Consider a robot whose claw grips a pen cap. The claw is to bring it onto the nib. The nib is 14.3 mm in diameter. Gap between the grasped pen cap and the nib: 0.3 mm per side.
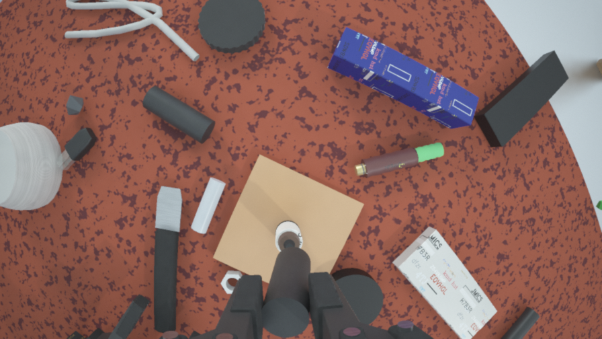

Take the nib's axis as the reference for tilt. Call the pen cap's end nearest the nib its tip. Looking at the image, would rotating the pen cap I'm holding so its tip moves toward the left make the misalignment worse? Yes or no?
No
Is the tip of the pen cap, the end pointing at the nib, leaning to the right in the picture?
Yes
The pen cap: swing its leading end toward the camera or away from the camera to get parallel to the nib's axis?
Away
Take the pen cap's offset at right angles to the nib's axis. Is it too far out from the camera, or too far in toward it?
Too far out from the camera, 3 mm.
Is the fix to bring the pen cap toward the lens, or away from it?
Toward the lens, 3 mm.
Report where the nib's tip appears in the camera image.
(289, 247)
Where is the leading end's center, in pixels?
(293, 262)
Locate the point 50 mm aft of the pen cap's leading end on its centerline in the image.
(285, 311)
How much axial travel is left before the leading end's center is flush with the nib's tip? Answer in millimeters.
22 mm
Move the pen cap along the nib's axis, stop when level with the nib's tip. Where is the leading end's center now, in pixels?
(291, 251)
